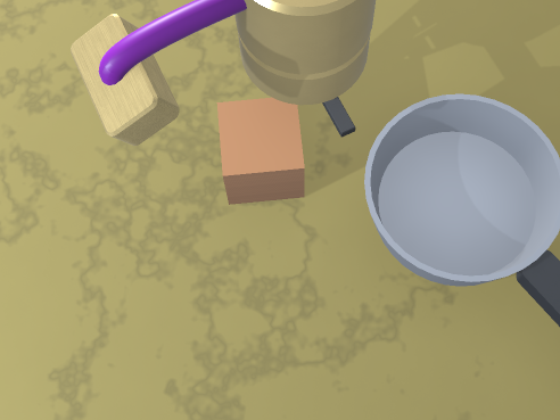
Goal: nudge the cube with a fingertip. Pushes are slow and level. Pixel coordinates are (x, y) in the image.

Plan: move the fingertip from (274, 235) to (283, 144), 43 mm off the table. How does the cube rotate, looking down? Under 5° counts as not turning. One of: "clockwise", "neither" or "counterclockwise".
counterclockwise
